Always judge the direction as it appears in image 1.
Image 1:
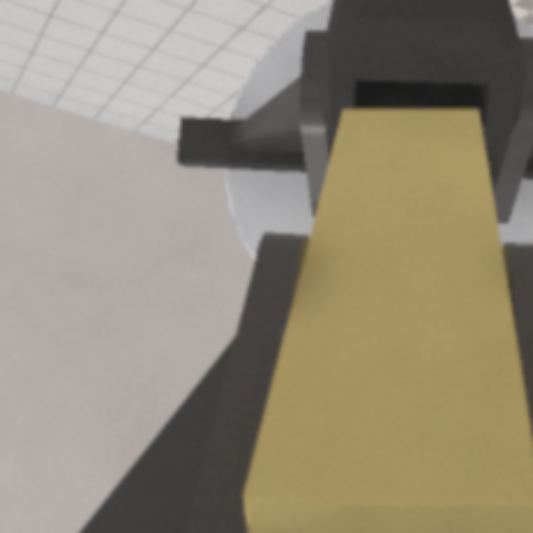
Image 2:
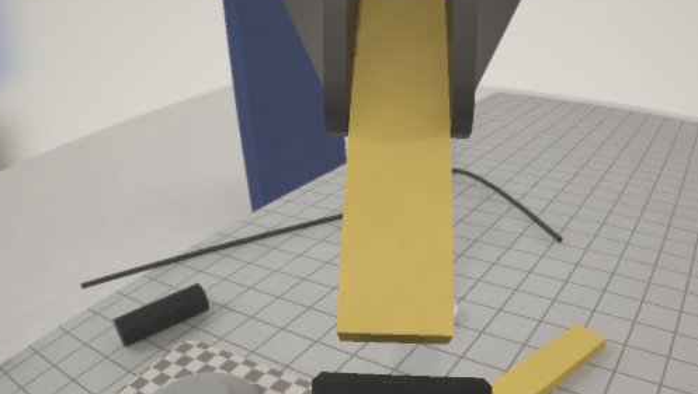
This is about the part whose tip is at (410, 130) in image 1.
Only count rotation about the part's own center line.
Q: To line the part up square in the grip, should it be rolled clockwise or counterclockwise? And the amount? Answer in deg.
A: clockwise, 2°
